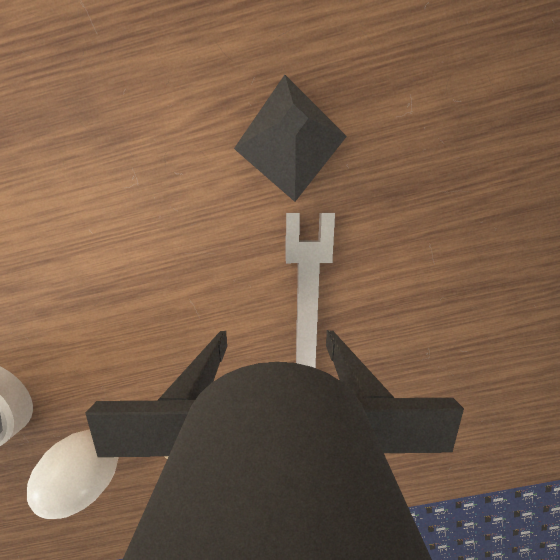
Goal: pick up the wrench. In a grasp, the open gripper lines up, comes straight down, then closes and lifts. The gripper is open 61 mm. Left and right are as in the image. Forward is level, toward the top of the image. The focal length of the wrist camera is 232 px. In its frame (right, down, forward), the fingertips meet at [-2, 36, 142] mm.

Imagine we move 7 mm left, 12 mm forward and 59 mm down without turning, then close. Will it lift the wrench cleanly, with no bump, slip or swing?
No.

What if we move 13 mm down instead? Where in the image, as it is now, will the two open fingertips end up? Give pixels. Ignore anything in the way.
[230, 328] and [322, 328]

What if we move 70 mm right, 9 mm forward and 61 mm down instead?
[321, 291] and [392, 291]

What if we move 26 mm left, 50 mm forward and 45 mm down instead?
[199, 247] and [282, 247]

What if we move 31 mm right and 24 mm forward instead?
[277, 300] and [381, 300]
